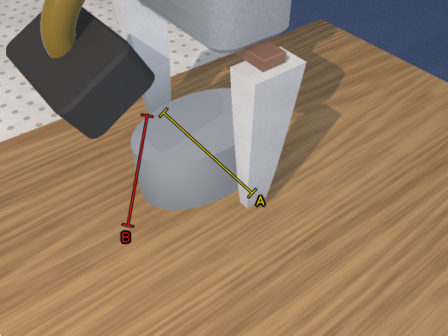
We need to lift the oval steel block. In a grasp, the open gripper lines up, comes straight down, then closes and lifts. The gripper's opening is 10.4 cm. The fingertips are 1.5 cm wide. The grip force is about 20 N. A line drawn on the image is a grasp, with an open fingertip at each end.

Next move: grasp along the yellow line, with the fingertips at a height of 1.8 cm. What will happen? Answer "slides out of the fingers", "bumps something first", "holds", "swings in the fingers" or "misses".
holds
